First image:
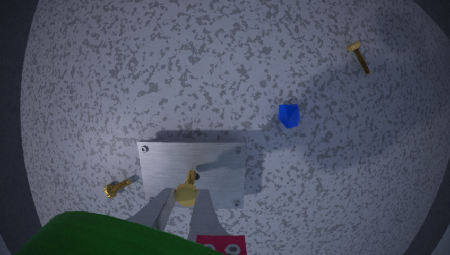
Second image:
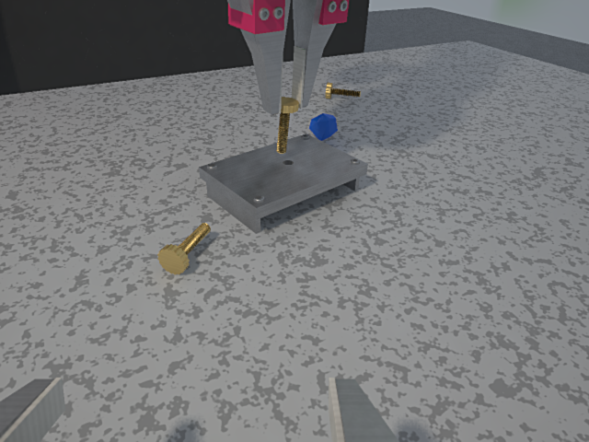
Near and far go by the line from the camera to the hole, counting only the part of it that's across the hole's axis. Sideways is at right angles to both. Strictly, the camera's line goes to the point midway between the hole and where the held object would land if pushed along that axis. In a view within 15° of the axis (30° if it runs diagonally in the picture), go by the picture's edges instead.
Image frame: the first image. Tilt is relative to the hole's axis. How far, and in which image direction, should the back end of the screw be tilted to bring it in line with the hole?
4° to the left
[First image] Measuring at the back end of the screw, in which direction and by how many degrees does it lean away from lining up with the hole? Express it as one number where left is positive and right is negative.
-4°
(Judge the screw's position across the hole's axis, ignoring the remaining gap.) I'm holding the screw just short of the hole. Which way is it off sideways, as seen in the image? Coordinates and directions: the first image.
Left.
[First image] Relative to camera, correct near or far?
Far
